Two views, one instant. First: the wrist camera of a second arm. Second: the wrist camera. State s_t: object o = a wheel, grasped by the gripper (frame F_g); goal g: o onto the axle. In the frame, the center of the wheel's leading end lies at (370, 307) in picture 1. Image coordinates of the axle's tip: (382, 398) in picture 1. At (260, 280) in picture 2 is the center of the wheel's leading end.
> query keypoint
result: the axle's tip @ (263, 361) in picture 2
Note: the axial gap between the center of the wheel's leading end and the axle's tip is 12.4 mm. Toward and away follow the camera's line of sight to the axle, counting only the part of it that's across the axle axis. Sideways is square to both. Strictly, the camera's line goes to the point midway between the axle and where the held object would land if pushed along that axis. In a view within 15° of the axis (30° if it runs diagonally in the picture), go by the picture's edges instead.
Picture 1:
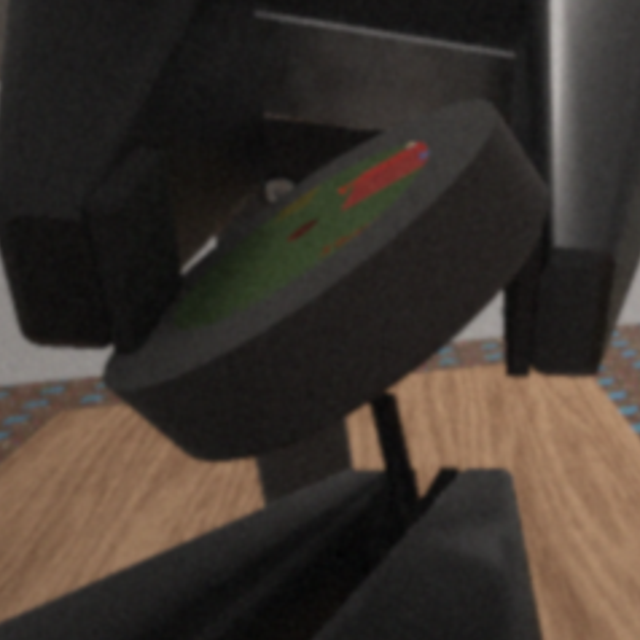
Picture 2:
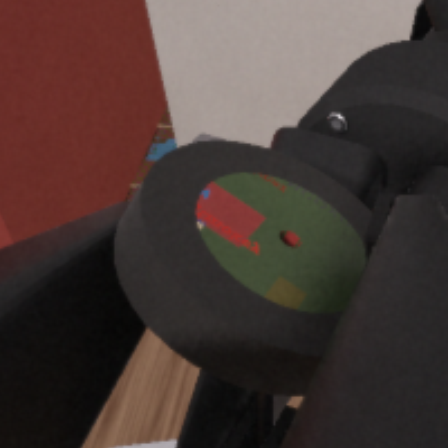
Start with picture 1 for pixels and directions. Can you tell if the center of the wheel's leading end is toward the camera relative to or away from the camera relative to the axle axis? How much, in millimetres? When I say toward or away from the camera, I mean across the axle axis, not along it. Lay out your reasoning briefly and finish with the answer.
Picture 1: leading end at (370, 307), axle at (382, 398)
Picture 2: leading end at (260, 280), axle at (263, 361)
Let g be the gap along the axis, d the offset away from picture 1's camera, and s the offset to the right in picture 1
s ≈ 0.8 mm
In picture 1 it looks 9.0 mm out along the axis: 0.89 g + 0.46 d = 9.0
In picture 2 it looks 12.0 mm out along the axis: 0.71 g - 0.7 d + 0.08 s = 12.0
Solving: g = 12.4 mm, d = -4.5 mm
Final answer: Toward, 4.5 mm
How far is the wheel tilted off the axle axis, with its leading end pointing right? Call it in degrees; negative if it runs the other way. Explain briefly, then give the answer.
Leading end at (370, 307)
10 mm back along its center line: (297, 224)
If it were straight, that would be at (348, 207)
The difference has a component of 53.6 px left
At about 11.67 px/mm, that's 53.6 / 11.67 = 4.6 mm
Its rear end leans asin(4.6 / 10) = 27° that way, so its leading end points right
Final answer: 27
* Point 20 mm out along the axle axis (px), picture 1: (341, 220)
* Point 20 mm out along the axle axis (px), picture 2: (262, 258)
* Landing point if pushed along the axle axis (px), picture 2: (260, 341)
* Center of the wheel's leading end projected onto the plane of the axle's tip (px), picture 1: (394, 416)
